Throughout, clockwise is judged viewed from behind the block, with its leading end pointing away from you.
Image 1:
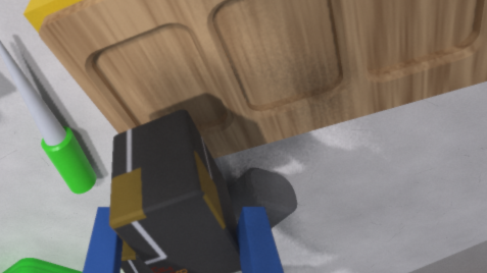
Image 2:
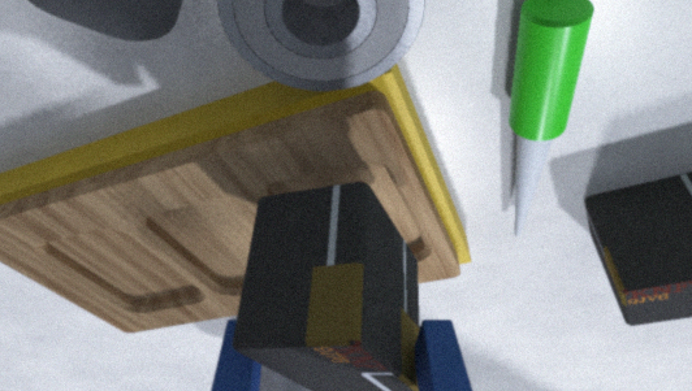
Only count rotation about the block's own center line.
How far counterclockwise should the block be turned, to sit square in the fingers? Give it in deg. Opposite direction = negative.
-24
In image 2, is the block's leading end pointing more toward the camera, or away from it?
Away
